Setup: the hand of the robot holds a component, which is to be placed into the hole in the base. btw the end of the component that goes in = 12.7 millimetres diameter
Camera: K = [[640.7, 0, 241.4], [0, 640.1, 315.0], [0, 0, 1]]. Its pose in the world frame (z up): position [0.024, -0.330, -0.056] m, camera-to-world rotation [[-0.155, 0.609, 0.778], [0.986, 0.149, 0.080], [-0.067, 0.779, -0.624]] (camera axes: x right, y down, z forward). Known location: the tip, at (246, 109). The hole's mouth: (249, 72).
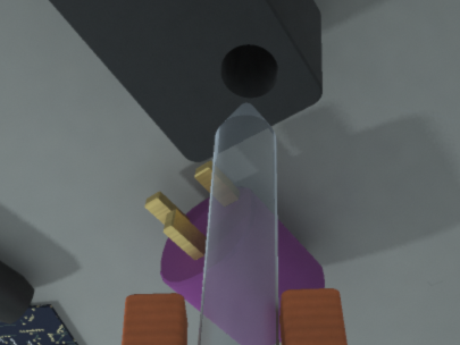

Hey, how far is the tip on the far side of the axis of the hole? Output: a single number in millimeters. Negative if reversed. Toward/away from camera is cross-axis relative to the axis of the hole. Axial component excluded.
1.5

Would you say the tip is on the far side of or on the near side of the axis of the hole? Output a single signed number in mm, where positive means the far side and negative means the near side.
1.5

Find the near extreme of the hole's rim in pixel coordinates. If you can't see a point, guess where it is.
(252, 44)

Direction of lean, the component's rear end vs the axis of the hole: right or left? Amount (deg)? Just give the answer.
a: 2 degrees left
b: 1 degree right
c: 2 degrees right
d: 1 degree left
c

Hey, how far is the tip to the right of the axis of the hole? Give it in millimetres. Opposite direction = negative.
0.3

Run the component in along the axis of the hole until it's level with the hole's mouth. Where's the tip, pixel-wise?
(250, 78)

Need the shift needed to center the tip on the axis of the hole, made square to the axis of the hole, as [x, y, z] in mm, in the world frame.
[-1.5, -0.4, 0.0]

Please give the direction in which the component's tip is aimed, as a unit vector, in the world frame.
[0.00, -0.04, -1.00]

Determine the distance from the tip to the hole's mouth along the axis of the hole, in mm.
12.4

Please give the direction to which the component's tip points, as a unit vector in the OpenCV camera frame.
[0.03, -0.78, 0.62]

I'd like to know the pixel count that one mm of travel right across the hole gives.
4.4

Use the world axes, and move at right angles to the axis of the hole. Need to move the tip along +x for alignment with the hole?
no

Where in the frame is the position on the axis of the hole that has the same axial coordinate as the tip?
(246, 103)
